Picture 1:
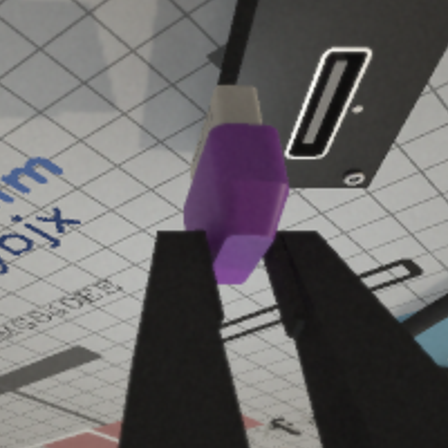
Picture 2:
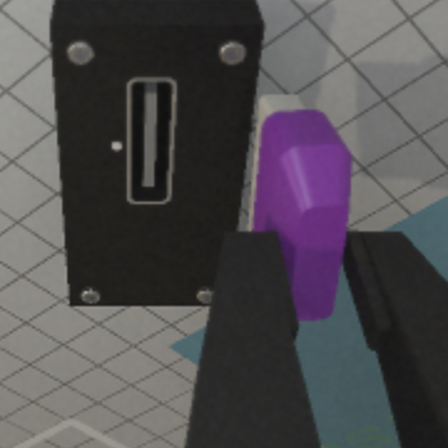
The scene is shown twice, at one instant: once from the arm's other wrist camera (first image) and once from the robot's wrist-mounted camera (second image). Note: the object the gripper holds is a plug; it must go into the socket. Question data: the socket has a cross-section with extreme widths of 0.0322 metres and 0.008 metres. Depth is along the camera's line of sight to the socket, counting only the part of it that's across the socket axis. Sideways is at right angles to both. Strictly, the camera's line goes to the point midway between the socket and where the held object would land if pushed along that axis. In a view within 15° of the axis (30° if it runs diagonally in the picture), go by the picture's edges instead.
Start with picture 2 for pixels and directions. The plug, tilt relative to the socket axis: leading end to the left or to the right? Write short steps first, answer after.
Leading end at (271, 165)
20 mm back along its center line: (304, 236)
If it were straight, that would be at (294, 250)
The difference has a component of 10.6 px to the right
At about 6.09 px/mm, that's 10.6 / 6.09 = 1.7 mm
Its back end leans asin(1.7 / 20) = 5° that way, so its leading end points to the left
=> Left
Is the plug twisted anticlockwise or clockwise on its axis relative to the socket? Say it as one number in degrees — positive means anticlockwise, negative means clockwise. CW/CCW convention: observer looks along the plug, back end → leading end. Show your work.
Across its leading end, its midline runs from (252, 166) to (290, 164)
Matched to the socket, that would run from (252, 166) to (290, 164)
So it's rolled about 0°
=> 0
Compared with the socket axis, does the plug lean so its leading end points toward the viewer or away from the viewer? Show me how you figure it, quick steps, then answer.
If it were straight, the plug would be seen about 45° from end-on
It's seen about 38° from end-on
Its back end leans 45 - 38 = 7° toward the viewer, so its leading end points away from the viewer
=> Away
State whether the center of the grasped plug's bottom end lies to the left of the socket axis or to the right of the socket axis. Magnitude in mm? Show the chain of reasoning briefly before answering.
Leading end at (271, 165), socket at (150, 145)
Gap along the axis ≈ 6.1 mm
Pushed straight in, it lands at (265, 144)
Its miss has a component of 114.4 px to the right
Scale that way ≈ 4.96 px/mm
Offset = 114.4 / 4.96 = 23.1 mm
=> 23.1 mm right
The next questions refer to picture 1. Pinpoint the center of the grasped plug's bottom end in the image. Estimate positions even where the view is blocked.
(219, 131)
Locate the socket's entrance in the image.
(324, 108)
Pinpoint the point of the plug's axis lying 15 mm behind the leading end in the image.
(228, 199)
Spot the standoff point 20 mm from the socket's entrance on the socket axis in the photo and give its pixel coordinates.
(361, 187)
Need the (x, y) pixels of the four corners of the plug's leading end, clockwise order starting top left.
(215, 83), (257, 85), (222, 169), (189, 168)
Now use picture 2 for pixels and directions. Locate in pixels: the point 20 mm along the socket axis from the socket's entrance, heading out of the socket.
(154, 222)
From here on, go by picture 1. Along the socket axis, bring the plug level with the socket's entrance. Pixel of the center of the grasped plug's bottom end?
(213, 108)
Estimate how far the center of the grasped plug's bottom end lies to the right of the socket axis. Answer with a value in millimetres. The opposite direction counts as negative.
-21.3
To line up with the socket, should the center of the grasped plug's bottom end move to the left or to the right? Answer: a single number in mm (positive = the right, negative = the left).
21.3
